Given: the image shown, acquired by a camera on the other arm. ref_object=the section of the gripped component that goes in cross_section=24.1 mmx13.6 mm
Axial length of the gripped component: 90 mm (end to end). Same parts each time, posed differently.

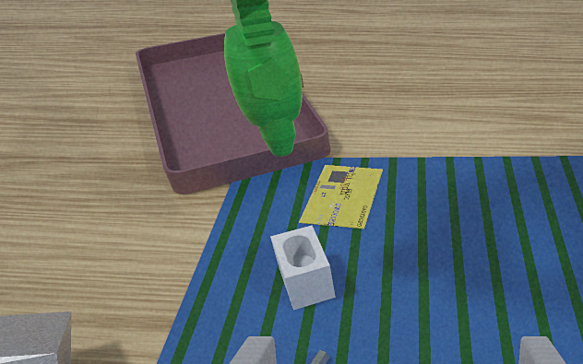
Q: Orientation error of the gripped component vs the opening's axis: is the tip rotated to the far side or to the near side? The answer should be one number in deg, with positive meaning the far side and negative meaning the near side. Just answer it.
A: -2
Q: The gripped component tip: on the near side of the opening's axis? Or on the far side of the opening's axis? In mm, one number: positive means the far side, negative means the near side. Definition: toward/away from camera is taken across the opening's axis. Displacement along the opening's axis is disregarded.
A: +1.0
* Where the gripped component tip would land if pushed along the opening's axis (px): (302, 247)

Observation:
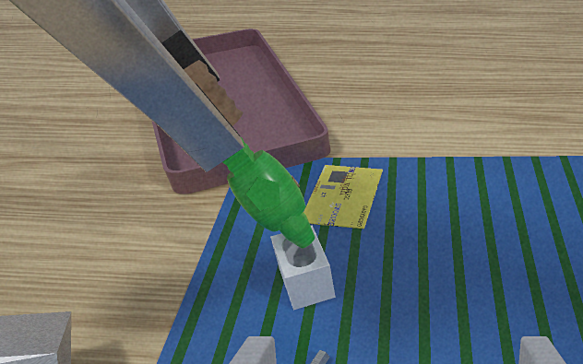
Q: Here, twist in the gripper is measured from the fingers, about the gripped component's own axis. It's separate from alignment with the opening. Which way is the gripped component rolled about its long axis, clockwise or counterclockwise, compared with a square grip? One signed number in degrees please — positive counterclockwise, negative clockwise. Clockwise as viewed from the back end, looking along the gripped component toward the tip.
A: +5
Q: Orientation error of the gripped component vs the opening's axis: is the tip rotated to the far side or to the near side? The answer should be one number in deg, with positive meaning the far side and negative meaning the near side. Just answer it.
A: -20
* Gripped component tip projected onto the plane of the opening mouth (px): (309, 249)

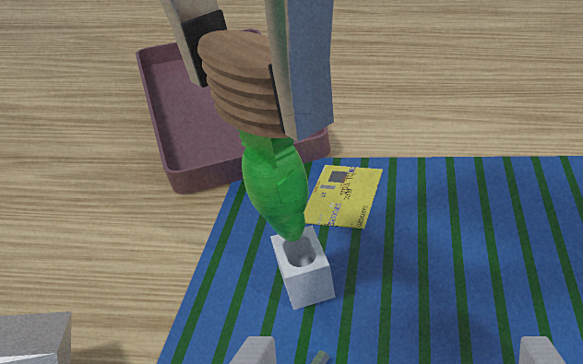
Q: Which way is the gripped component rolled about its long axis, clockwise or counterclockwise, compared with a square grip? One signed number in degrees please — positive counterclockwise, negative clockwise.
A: -3
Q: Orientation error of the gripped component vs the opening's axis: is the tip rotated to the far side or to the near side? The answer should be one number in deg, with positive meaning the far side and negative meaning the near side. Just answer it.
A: -2
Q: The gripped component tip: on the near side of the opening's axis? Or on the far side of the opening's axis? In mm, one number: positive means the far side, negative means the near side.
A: +5.2
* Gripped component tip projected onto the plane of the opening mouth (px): (291, 244)

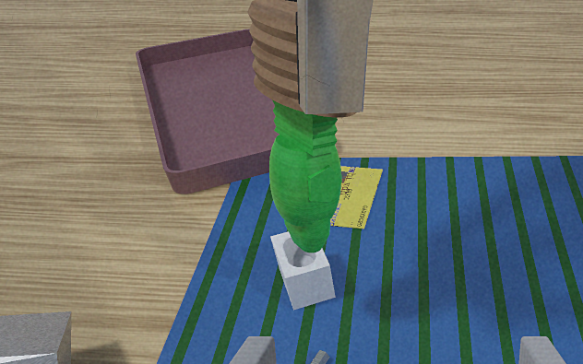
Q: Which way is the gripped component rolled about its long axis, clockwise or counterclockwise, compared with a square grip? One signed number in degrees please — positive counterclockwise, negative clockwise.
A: +18
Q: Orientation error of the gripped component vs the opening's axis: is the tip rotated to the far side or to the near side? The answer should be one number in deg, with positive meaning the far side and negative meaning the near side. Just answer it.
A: -8
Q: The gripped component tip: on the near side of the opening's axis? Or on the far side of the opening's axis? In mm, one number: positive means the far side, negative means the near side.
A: -27.3
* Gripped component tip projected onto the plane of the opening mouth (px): (316, 285)
